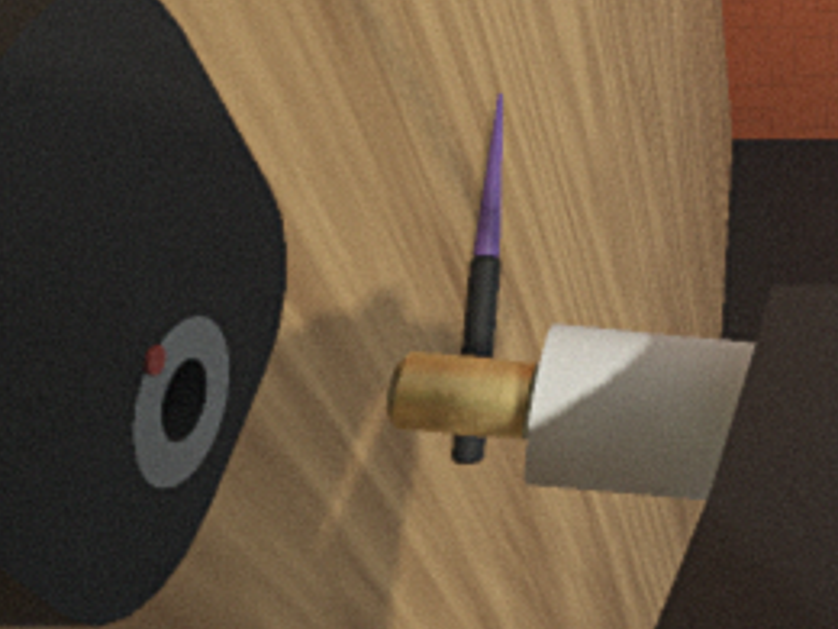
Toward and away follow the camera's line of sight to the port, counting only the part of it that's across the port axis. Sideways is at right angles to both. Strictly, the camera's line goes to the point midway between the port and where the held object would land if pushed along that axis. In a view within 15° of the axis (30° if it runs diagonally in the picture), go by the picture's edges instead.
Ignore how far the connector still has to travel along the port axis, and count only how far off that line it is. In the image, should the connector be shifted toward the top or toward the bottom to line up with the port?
Toward the bottom

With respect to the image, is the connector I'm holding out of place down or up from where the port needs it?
up

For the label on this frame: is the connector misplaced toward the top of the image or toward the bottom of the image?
Top

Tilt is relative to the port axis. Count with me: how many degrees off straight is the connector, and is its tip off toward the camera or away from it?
7 degrees, toward the camera.

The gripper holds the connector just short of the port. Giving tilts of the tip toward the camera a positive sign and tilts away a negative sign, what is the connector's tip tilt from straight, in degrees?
+7°

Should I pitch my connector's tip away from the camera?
Yes.

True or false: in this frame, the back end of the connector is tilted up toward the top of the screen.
False

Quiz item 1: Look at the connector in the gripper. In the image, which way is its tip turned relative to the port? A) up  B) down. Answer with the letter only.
A
